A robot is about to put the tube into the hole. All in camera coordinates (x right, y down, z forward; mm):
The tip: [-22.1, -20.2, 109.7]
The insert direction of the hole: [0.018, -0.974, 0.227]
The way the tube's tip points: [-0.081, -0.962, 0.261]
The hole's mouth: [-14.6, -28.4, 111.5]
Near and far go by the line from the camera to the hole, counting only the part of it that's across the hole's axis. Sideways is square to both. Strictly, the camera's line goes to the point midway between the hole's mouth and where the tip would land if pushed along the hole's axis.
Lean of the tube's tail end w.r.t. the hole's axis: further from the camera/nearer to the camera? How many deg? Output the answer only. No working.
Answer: Nearer, 3°
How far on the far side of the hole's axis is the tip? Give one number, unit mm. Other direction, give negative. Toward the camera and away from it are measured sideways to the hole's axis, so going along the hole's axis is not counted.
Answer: +1.5
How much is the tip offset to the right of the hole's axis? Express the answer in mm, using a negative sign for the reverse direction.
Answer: -7.2
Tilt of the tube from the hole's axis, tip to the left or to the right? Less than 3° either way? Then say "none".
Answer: Left
